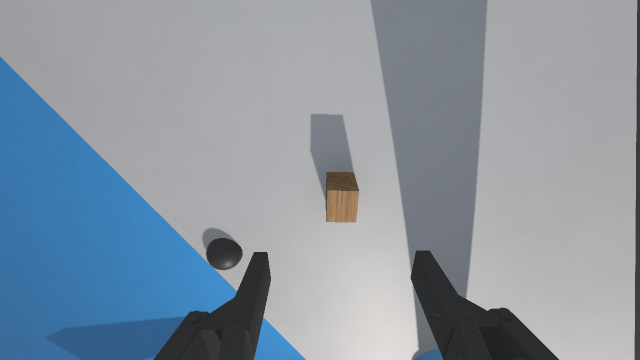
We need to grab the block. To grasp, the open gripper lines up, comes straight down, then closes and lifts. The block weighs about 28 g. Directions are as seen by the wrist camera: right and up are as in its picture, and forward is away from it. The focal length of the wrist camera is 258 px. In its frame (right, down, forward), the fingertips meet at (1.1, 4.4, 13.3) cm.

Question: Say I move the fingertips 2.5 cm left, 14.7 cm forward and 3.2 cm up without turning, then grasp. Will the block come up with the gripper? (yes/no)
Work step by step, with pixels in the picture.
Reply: Open fingertips: (272, 191) and (341, 191)
Their height above the table: 1.3 cm
Way in: a finger hits the block at (344, 196).
Answer: no

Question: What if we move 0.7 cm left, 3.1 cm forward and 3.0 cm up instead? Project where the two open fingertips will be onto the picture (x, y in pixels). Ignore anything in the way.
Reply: (268, 202) and (384, 201)

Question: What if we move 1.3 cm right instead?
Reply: (295, 266) and (438, 264)

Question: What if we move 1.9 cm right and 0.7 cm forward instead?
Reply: (306, 261) and (442, 260)

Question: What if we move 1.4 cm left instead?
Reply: (242, 266) and (386, 264)
